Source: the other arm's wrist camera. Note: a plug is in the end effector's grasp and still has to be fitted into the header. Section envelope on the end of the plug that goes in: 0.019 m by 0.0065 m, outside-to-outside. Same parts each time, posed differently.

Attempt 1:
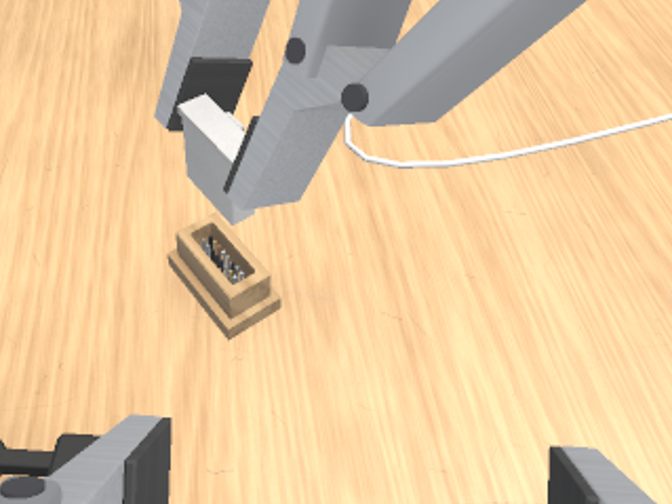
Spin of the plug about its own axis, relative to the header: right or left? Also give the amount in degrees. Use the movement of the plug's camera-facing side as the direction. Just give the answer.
0.0°
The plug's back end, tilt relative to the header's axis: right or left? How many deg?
0.0°
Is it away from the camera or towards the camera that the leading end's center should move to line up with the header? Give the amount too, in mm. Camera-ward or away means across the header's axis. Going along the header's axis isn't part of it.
0.0 mm
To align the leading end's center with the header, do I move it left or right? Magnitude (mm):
0.0 mm
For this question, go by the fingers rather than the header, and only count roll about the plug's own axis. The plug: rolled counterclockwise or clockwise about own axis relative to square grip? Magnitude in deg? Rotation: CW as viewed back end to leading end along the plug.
0.0°
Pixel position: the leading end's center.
(220, 194)
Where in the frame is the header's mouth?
(222, 252)
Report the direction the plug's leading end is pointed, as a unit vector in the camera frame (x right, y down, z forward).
[-0.05, 0.70, 0.72]

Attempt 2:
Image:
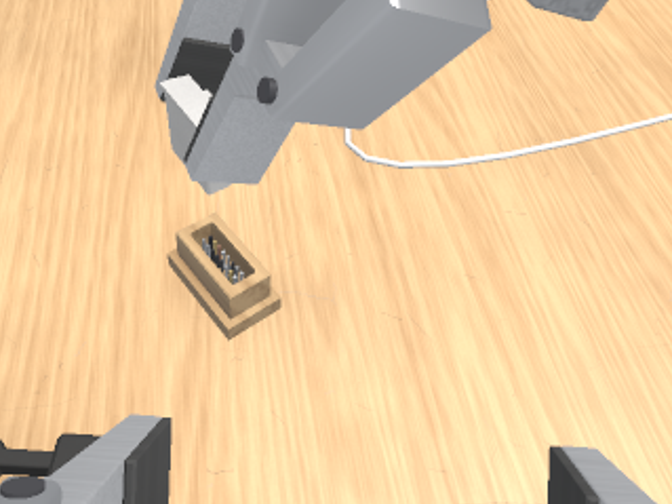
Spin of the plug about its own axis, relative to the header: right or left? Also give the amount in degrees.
Left, 3.4°
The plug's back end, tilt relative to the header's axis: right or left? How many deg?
Left, 1.3°
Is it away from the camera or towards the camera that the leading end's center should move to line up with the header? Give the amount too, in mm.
Towards, 14.1 mm
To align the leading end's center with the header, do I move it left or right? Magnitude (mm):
Right, 4.2 mm
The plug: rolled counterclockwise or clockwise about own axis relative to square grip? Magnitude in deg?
Counterclockwise, 13.0°
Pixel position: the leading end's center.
(200, 166)
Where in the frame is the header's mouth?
(222, 252)
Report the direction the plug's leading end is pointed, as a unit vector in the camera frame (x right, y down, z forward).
[-0.03, 0.69, 0.73]

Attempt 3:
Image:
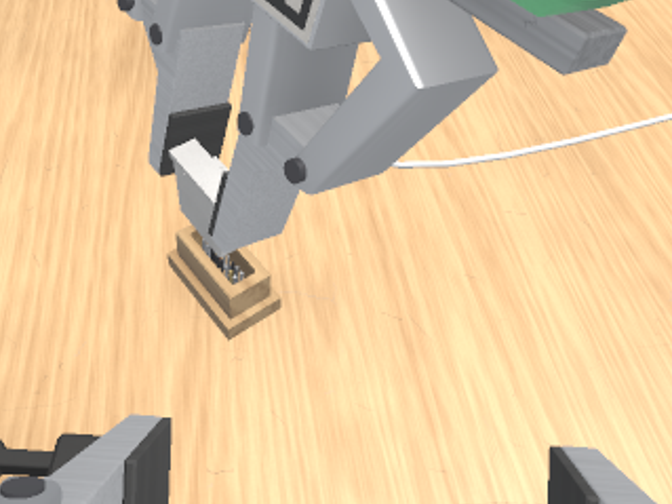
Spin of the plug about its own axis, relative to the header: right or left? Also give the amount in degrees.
Left, 0.8°
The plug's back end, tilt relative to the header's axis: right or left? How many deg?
Left, 1.5°
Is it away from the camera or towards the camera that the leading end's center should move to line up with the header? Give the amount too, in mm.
Towards, 4.9 mm
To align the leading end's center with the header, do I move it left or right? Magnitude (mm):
Right, 2.7 mm
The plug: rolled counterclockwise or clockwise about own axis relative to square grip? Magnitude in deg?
0.0°
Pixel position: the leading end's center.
(210, 227)
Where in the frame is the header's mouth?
(222, 252)
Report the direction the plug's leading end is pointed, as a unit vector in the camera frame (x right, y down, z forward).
[-0.02, 0.68, 0.74]

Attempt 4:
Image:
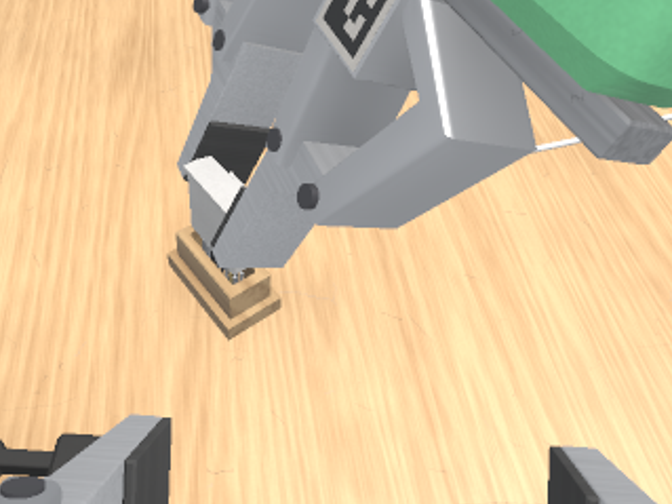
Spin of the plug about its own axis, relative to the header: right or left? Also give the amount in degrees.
0.0°
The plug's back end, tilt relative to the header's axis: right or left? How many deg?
Right, 0.3°
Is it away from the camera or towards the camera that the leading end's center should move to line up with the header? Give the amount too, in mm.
0.0 mm
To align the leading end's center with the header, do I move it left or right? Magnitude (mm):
Left, 0.1 mm
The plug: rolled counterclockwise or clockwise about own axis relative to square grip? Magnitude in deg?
Counterclockwise, 15.5°
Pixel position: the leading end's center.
(222, 244)
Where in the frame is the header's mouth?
(222, 252)
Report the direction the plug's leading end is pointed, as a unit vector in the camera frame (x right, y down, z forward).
[-0.05, 0.69, 0.72]

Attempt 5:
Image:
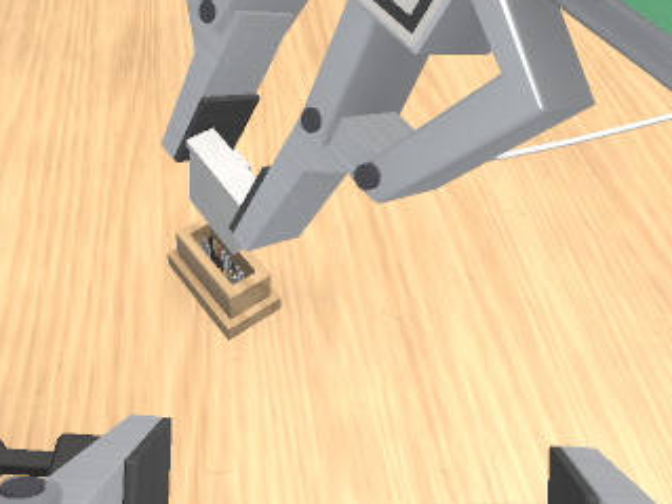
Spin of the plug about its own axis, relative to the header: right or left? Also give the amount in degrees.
0.0°
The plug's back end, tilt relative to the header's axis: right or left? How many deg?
Right, 3.5°
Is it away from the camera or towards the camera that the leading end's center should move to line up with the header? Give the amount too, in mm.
Towards, 0.1 mm
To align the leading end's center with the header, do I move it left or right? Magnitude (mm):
Left, 0.1 mm
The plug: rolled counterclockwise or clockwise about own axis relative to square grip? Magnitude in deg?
0.0°
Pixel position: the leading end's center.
(221, 220)
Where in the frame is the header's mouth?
(222, 252)
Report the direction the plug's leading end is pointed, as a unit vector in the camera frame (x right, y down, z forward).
[-0.12, 0.62, 0.78]

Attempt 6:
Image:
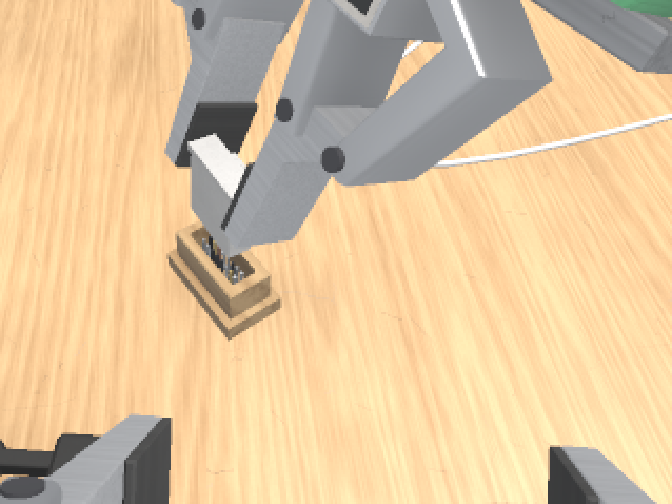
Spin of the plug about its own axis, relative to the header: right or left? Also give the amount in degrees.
Left, 4.6°
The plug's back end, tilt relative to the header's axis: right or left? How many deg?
Right, 3.3°
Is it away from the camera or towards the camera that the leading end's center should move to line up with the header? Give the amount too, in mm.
Towards, 1.8 mm
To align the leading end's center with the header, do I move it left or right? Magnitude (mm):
Right, 0.4 mm
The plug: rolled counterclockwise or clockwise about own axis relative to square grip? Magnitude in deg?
0.0°
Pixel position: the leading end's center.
(219, 227)
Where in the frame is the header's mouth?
(222, 252)
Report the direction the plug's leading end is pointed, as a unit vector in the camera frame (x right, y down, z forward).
[-0.10, 0.72, 0.69]
